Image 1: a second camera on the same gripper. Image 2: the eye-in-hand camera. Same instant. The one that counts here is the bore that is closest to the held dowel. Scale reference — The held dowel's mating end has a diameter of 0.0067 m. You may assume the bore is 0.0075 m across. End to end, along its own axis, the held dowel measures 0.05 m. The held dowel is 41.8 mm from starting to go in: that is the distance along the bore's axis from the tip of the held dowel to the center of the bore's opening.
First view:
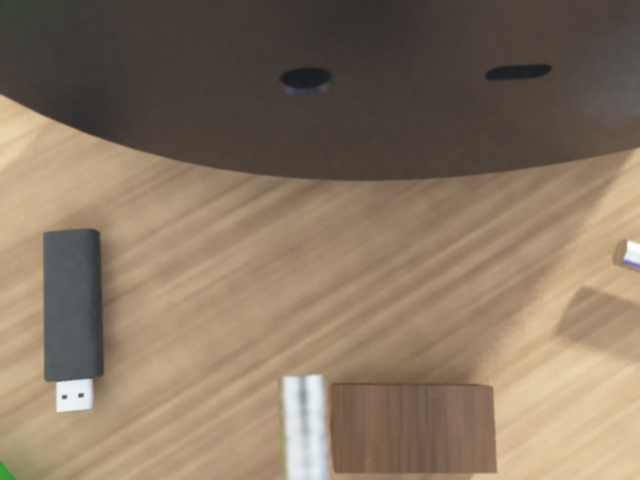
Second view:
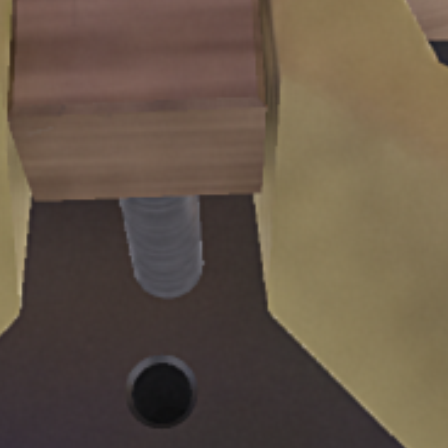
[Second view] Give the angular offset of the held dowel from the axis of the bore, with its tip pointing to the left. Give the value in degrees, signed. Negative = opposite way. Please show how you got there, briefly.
Tip at (168, 264)
30 mm back along its center line: (150, 130)
If it were straight, that would be at (145, 127)
The difference has a component of 4.4 px to the right
At about 12.96 px/mm, that's 4.4 / 12.96 = 0.3 mm
Its tail end leans asin(0.3 / 30) = 1° that way, so its tip points to the left
So: 1
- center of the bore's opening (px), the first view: (306, 82)
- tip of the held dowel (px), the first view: (302, 375)
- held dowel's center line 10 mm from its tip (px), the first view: (306, 454)
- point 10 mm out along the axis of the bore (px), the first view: (310, 147)
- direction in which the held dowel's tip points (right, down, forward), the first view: [-0.06, -0.98, 0.20]
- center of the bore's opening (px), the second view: (161, 391)
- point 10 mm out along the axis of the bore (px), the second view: (156, 368)
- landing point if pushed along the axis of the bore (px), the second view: (187, 382)
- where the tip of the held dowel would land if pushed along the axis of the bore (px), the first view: (284, 86)
